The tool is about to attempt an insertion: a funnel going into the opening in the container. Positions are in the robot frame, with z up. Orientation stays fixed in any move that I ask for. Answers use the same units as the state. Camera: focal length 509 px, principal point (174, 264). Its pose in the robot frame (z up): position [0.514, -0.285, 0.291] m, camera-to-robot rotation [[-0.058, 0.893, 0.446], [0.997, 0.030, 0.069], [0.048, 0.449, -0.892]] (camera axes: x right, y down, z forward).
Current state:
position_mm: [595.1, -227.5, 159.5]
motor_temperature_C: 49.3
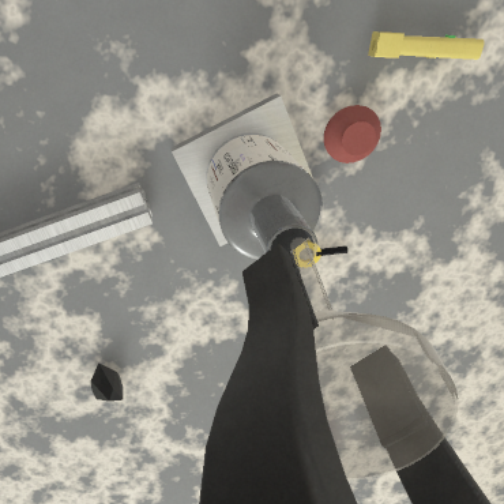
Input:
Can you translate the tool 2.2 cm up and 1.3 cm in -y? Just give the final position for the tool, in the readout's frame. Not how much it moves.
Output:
[595.1, -240.5, 181.5]
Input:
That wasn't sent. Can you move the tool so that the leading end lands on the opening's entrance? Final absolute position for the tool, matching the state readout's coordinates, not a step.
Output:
[597.6, -229.4, 158.1]
